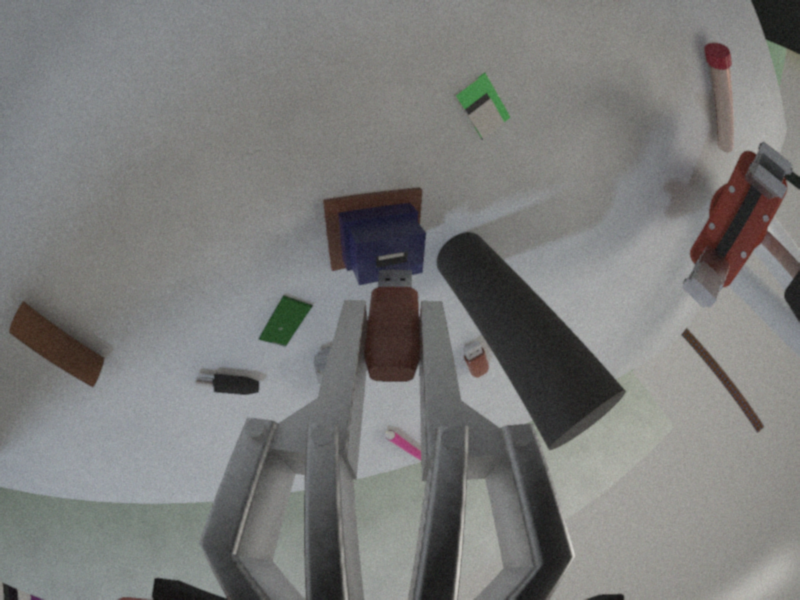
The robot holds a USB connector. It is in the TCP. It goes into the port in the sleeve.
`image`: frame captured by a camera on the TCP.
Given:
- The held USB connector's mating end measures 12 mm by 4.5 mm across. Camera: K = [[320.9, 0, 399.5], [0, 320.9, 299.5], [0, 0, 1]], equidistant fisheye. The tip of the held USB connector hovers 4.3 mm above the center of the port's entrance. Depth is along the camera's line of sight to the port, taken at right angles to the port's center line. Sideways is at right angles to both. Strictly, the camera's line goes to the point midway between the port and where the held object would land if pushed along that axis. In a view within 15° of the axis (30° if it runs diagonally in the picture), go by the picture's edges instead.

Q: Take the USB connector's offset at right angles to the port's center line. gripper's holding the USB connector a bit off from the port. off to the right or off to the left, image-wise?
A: to the left
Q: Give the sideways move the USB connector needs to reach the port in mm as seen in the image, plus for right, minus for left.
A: +2 mm
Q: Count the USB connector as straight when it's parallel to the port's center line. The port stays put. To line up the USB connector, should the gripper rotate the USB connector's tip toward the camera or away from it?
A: Rotate the tip 8.4° toward the camera.
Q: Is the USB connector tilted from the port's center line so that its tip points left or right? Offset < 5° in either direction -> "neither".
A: Right
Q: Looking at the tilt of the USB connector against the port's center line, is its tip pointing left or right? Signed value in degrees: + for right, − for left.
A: 18.7
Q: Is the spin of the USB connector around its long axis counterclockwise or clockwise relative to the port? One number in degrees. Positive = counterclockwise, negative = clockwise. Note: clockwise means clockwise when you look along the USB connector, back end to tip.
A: 1.9
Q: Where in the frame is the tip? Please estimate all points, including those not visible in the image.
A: (395, 274)
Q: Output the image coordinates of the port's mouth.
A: (391, 259)
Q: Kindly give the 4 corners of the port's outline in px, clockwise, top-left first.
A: (375, 256), (407, 251), (407, 262), (375, 267)
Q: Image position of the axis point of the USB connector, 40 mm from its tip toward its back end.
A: (391, 363)
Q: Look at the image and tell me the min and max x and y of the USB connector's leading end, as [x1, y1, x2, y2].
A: [379, 269, 411, 279]
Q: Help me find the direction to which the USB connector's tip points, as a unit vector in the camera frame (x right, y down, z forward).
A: [0.02, -0.68, 0.74]
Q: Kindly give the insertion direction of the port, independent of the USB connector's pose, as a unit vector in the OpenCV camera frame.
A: [-0.33, -0.64, 0.69]
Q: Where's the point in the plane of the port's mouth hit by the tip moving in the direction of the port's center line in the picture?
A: (391, 267)
